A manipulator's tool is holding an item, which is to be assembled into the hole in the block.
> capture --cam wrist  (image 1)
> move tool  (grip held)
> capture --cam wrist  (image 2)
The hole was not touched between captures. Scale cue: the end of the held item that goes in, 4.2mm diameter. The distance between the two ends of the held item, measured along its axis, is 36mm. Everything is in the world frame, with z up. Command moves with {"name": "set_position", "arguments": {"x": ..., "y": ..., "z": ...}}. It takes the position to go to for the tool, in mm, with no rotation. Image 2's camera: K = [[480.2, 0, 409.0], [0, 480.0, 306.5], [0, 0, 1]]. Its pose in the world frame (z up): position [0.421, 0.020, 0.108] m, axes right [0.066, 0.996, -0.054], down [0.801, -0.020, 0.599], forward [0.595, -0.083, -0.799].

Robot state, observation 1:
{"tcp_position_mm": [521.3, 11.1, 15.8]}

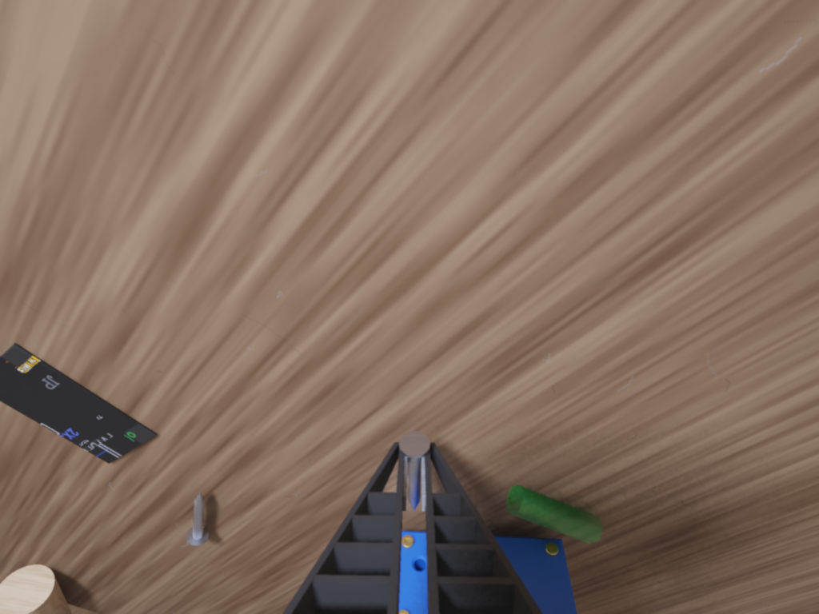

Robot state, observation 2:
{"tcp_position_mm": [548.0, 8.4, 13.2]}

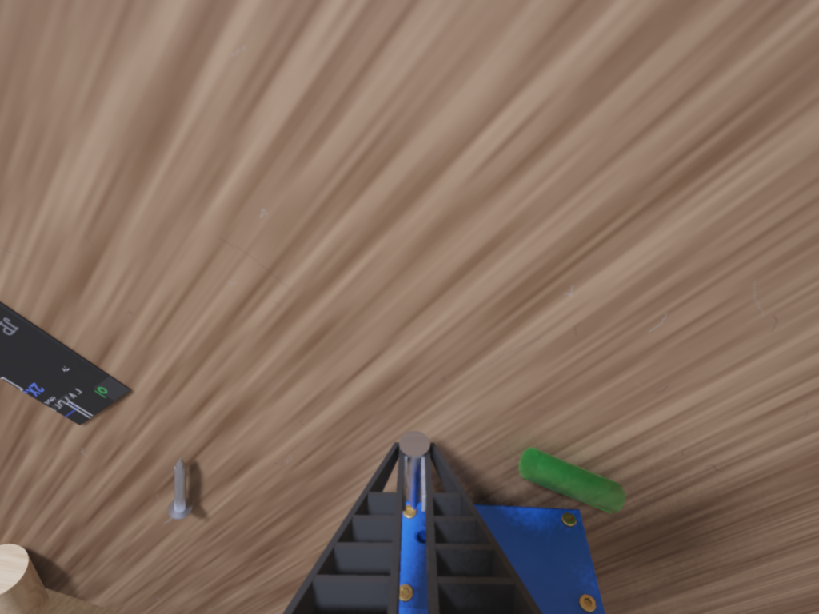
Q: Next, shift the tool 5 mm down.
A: {"name": "set_position", "arguments": {"x": 548.0, "y": 8.4, "z": 8.2}}
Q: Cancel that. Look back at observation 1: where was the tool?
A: [521.3, 11.1, 15.8]
